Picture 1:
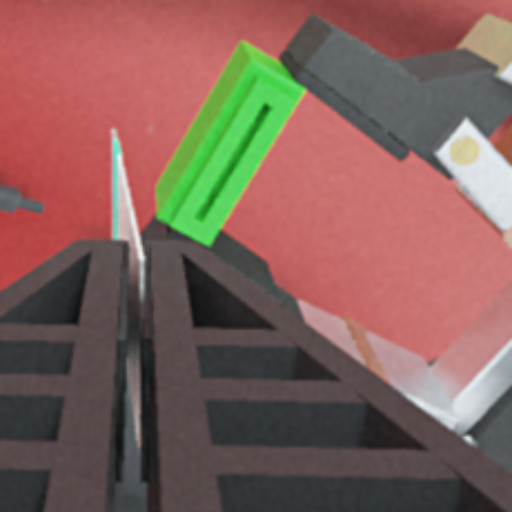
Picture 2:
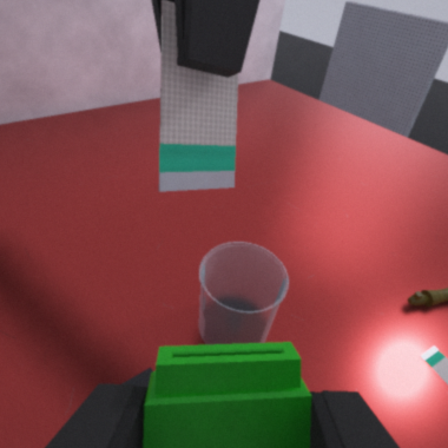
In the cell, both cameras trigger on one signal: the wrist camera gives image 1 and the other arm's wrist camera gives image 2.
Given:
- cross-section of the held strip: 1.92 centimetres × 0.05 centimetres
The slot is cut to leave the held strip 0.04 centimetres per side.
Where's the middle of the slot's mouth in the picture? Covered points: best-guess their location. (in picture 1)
(232, 164)

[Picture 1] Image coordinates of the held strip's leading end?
(113, 206)

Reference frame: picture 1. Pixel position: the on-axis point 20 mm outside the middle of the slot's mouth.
(244, 205)

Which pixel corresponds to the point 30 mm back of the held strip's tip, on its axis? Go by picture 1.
(133, 318)

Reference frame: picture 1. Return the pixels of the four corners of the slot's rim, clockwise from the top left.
(264, 103), (272, 108), (202, 223), (194, 219)

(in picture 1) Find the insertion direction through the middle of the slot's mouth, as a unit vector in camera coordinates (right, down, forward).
[0.00, -0.35, 0.94]

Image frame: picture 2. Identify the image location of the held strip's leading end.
(199, 189)

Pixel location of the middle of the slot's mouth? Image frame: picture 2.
(228, 352)

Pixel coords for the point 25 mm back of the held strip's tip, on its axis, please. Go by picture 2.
(202, 75)

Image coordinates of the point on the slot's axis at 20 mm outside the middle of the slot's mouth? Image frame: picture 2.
(231, 242)

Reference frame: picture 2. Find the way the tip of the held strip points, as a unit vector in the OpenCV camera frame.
[-0.04, 0.99, 0.10]

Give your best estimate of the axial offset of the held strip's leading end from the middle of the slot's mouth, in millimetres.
29.0 mm

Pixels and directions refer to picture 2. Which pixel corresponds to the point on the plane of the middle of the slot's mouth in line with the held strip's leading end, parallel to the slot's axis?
(195, 318)

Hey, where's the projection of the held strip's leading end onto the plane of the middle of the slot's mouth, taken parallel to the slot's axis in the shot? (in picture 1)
(119, 147)

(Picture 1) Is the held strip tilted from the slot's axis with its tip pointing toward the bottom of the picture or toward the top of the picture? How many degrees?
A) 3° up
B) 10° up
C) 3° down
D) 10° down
A

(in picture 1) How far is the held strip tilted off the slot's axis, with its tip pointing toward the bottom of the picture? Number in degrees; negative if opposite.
-3

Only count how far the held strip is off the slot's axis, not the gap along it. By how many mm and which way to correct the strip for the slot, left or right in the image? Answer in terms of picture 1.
16.6 mm right

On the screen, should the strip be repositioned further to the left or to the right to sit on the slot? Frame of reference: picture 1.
It should be repositioned further to the right.

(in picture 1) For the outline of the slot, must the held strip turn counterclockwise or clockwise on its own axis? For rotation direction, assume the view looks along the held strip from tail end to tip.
Clockwise

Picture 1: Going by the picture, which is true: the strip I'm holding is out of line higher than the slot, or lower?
higher

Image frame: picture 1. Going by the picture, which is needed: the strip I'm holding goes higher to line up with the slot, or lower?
lower

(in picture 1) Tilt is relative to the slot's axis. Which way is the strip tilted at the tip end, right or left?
Left

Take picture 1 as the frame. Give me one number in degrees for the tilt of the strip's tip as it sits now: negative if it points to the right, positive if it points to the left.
+5°

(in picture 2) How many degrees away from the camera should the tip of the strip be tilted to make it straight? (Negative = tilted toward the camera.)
-6°

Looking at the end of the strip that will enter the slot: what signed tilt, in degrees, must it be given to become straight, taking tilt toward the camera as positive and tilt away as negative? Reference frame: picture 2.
6°

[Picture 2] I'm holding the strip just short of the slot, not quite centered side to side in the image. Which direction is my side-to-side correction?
Rightward.
